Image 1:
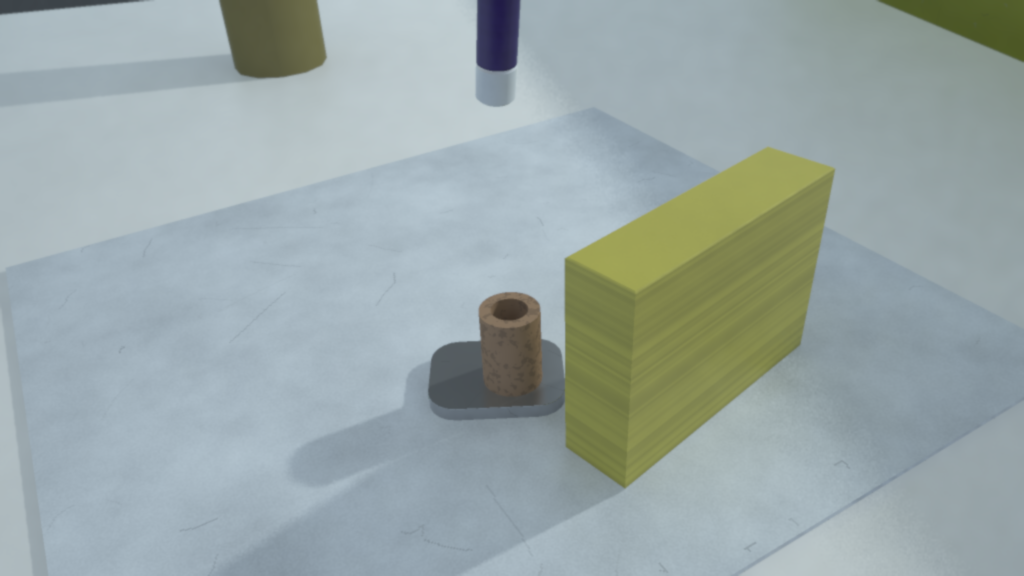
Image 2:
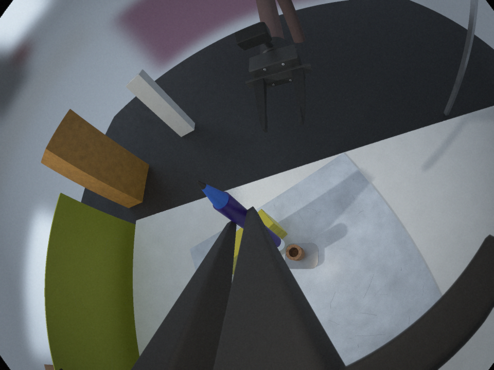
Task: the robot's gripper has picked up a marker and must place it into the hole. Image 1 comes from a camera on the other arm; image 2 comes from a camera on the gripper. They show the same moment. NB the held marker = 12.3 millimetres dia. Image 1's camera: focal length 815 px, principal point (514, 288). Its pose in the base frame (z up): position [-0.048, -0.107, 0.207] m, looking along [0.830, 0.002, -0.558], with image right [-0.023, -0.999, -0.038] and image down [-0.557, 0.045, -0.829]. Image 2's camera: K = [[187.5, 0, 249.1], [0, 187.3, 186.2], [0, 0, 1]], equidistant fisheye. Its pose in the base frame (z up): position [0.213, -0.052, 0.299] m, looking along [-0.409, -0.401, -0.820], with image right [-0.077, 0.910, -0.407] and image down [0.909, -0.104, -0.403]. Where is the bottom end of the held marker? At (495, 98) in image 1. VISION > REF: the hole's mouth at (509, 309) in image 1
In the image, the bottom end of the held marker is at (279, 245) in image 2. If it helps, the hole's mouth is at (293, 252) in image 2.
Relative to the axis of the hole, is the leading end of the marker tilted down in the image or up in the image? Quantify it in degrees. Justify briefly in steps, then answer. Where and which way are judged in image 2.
Leading end at (279, 245)
50 mm back along its center line: (257, 228)
If it were straight, that would be at (261, 237)
The difference has a component of 8.8 px up in the image
At about 1.27 px/mm, that's 8.8 / 1.27 = 6.9 mm
Its tail end leans asin(6.9 / 50) = 8° that way, so its leading end points down in the image
Answer: 8° down

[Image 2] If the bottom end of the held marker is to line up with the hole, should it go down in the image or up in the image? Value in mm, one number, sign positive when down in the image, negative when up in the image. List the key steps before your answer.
Leading end at (279, 245), hole at (293, 252)
Gap along the axis ≈ 79.4 mm
Pushed straight in, it lands at (294, 251)
Its miss has a component of 0.4 px up in the image
Scale that way ≈ 0.7 px/mm
Offset = 0.4 / 0.7 = 0.6 mm
Answer: 0.6

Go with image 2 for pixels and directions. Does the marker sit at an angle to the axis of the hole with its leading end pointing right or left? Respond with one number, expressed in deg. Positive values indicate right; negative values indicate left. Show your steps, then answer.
Leading end at (279, 245)
50 mm back along its center line: (257, 228)
If it were straight, that would be at (261, 237)
The difference has a component of 4.4 px left
At about 1.23 px/mm, that's 4.4 / 1.23 = 3.6 mm
Its tail end leans asin(3.6 / 50) = 4° that way, so its leading end points right
Answer: 4
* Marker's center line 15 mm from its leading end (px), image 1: (496, 52)
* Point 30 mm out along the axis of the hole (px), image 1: (505, 237)
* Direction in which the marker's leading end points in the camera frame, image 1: [-0.05, 0.75, 0.66]
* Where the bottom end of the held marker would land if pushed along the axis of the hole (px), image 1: (506, 310)
